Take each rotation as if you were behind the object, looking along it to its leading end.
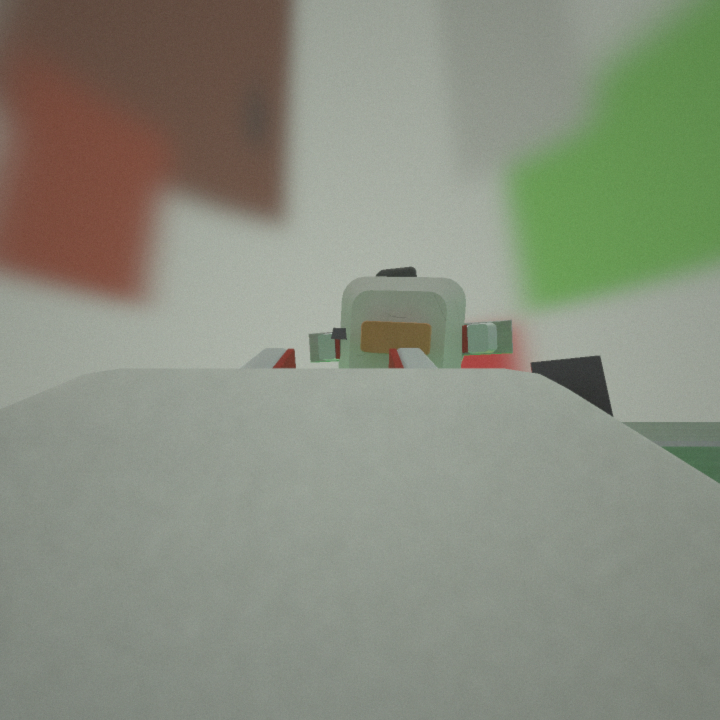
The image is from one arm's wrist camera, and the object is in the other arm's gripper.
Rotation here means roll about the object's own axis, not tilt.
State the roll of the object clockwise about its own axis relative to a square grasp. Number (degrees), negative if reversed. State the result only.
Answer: -6
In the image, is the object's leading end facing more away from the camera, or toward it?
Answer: toward
